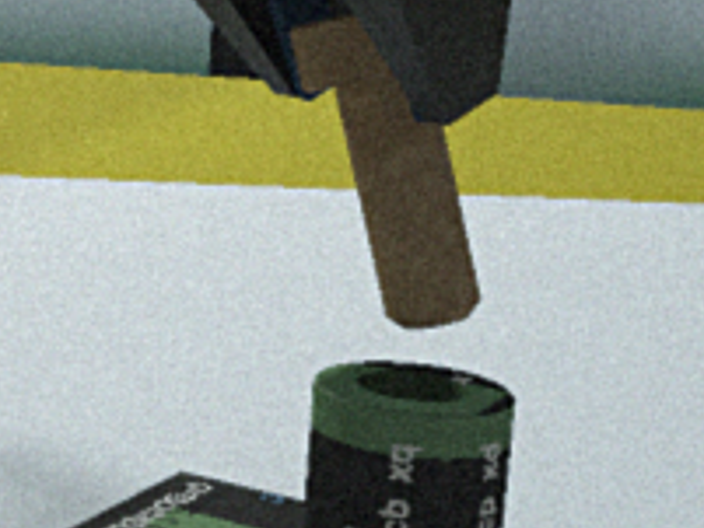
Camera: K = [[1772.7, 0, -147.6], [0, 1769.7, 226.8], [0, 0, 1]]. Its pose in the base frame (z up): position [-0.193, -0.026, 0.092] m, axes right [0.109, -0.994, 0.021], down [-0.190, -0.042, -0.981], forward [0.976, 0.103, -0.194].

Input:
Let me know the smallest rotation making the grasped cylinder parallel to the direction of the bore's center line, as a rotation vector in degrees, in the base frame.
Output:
[15, -6, 0]
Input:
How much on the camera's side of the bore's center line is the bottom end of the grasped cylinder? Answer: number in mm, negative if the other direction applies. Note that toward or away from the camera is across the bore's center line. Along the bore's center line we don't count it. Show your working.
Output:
Tip at [436, 322], bore at [413, 385]
Gap along the axis ≈ 4.6 mm
Pushed straight in, it lands at [433, 354]
Its miss has a component of 33.0 px farther from the camera
Scale that way ≈ 1.91 px/mm
Offset = 33.0 / 1.91 = 17.3 mm
So: -17.3
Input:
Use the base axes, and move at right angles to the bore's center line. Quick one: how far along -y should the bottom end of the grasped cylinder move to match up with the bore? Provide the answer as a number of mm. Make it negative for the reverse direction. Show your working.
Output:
Move right ≈ -2.2 mm, along [-0.22, -0.98, 0.00]
Move farther from the camera ≈ -17.3 mm, along [0.98, -0.22, 0.00]
y: -2.2 × -0.98 + -17.3 × -0.22 = 6.0 mm
So: -6.0
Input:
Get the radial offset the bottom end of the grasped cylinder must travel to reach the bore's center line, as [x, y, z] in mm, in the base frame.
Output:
[-16.4, 5.9, 0.0]
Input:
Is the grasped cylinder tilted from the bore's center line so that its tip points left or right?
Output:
right
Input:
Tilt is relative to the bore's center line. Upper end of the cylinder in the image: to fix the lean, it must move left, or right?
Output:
right
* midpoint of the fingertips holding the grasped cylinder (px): [381, 99]
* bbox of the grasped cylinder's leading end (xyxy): [403, 314, 469, 330]
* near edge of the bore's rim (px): [411, 400]
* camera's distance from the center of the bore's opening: 23.8 cm
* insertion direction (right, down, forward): [-0.02, 0.98, 0.19]
